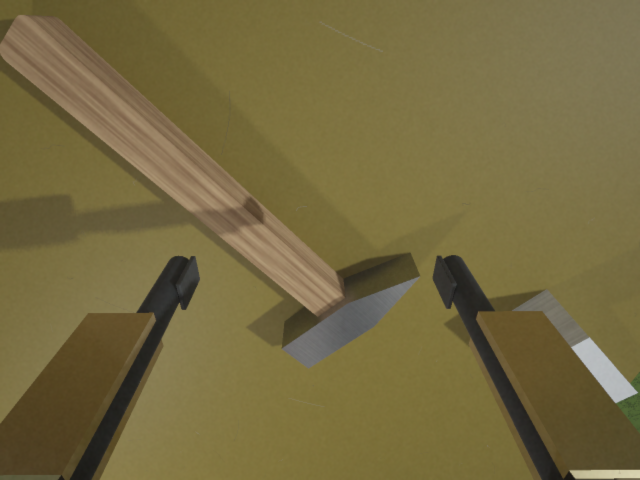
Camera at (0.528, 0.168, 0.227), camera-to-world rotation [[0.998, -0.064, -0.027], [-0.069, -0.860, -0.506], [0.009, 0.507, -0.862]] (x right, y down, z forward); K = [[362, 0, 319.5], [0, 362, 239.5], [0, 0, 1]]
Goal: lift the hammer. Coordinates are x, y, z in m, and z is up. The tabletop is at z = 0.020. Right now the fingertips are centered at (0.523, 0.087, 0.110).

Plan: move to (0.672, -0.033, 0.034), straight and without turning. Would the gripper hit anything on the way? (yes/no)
yes

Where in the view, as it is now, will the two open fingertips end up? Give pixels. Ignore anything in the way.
(469, 329) and (595, 328)

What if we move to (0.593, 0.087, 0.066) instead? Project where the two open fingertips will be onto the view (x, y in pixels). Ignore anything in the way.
(365, 208) and (553, 207)

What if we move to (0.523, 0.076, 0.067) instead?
(226, 237) and (408, 236)

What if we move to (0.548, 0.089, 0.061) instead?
(274, 205) and (458, 205)

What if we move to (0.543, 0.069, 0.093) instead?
(262, 276) and (465, 276)

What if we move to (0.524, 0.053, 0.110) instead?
(219, 330) and (430, 329)

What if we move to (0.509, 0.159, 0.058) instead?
(159, 55) and (382, 56)

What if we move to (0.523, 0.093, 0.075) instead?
(218, 214) and (415, 213)
